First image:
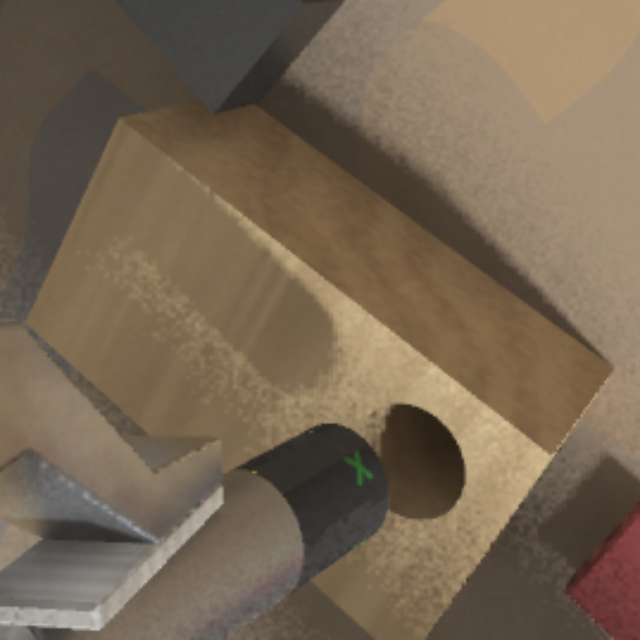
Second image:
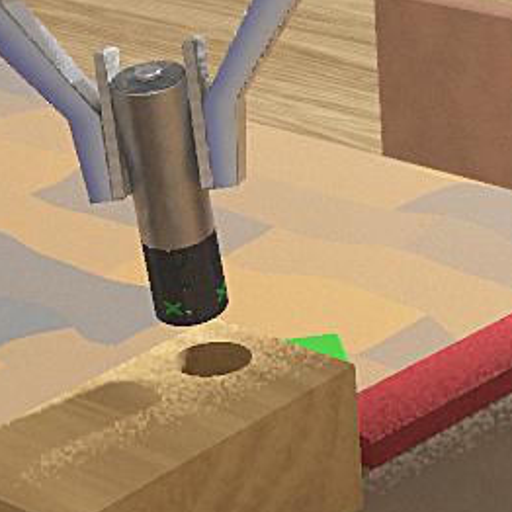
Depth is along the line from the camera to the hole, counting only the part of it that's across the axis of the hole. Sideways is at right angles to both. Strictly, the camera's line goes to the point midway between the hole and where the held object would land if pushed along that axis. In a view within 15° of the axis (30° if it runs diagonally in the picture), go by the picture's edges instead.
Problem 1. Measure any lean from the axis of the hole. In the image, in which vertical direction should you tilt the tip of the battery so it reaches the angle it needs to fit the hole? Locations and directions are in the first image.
Up
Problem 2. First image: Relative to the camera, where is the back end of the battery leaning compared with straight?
Away from the camera
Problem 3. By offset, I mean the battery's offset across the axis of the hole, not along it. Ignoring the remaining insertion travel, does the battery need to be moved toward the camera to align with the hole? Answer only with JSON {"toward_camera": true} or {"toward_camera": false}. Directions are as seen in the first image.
{"toward_camera": true}
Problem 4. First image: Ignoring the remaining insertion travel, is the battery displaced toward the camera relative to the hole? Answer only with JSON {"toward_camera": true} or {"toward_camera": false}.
{"toward_camera": false}
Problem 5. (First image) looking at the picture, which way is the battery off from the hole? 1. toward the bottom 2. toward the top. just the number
2
